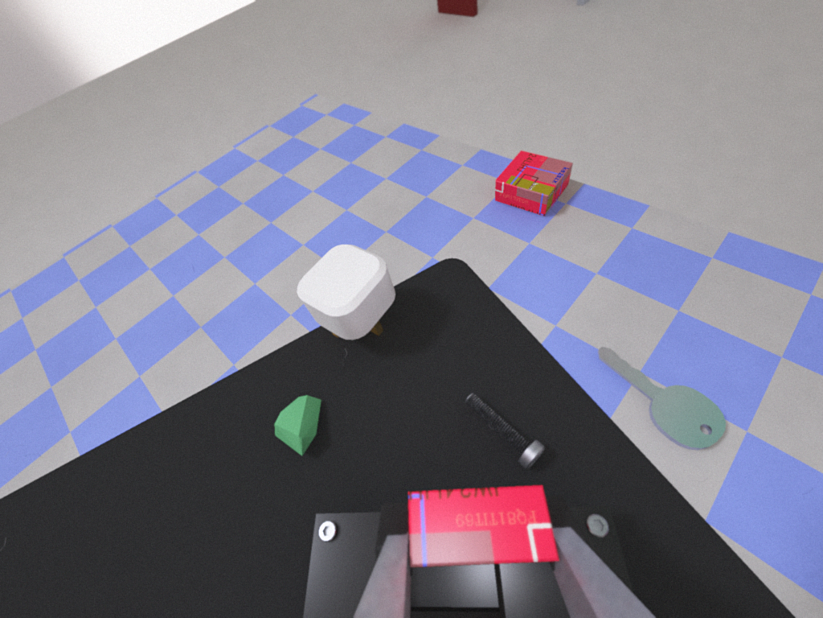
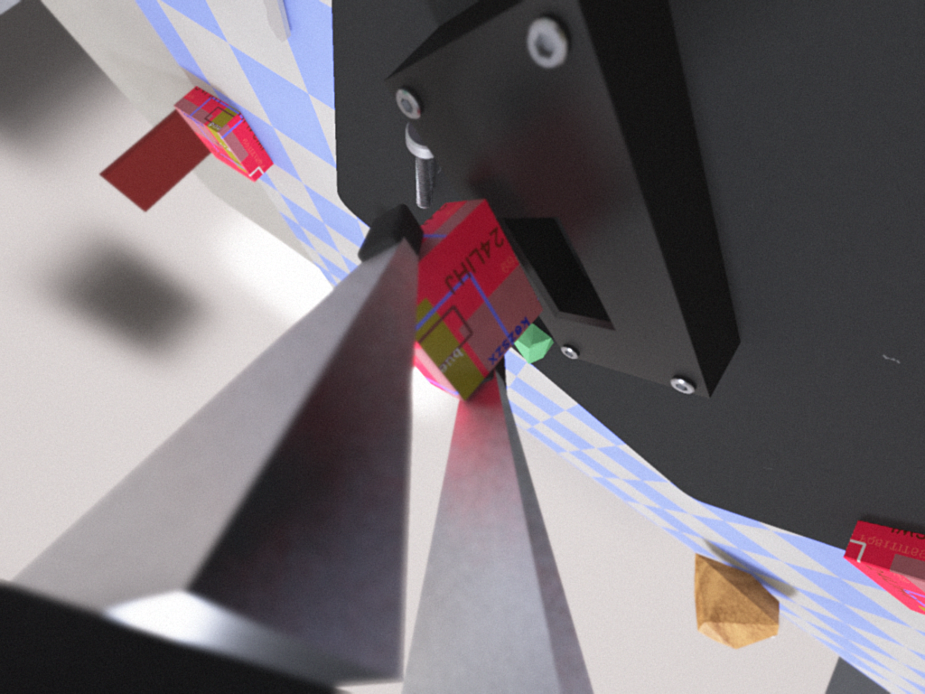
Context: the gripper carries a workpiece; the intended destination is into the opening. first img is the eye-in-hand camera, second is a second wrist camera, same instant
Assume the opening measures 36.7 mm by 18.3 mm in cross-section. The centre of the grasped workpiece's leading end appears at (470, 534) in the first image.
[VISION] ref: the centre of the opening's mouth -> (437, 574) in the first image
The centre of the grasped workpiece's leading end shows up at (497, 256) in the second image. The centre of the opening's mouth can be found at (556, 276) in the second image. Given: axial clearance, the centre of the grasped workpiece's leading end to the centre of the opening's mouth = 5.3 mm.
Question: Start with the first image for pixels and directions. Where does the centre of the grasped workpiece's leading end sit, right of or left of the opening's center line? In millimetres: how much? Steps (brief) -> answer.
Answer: Leading end at (470, 534), opening at (437, 574)
Gap along the axis ≈ 5.3 mm
Pushed straight in, it lands at (470, 535)
Its miss has a component of 35.7 px right
Scale that way ≈ 3.1 px/mm
Offset = 35.7 / 3.1 = 11.5 mm
Answer: 11.5 mm right
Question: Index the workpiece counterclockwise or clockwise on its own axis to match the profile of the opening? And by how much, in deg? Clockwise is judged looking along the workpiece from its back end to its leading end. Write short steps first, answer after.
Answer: Across its leading end, its midline runs from (467, 508) to (473, 563)
Matched to the opening, that would run from (467, 508) to (472, 563)
So it's rolled about 2° counterclockwise
Answer: 2 deg clockwise
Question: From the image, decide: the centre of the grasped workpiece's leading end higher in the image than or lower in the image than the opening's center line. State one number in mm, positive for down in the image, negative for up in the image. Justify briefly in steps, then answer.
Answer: Leading end at (470, 534), opening at (437, 574)
Gap along the axis ≈ 5.3 mm
Pushed straight in, it lands at (470, 535)
Its miss has a component of 38.9 px up in the image
Scale that way ≈ 3.73 px/mm
Offset = 38.9 / 3.73 = 10.4 mm
Answer: -10.4
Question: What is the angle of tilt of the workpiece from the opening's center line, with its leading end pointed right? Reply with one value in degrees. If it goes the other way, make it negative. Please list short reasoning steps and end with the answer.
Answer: Leading end at (470, 534)
30 mm back along its center line: (478, 525)
If it were straight, that would be at (465, 527)
The difference has a component of 12.6 px right
At about 4.02 px/mm, that's 12.6 / 4.02 = 3.1 mm
Its back end leans asin(3.1 / 30) = 6° that way, so its leading end points left
Answer: -6
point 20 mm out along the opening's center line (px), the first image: (429, 576)
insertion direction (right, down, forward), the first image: [0.17, 0.56, 0.81]
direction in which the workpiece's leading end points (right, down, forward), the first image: [0.06, 0.58, 0.81]
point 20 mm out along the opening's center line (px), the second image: (514, 335)
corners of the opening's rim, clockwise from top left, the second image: (499, 222), (556, 222), (609, 326), (556, 315)
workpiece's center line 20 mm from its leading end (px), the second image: (447, 308)
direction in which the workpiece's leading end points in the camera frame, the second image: [0.64, -0.71, 0.29]
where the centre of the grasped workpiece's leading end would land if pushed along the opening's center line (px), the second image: (508, 242)
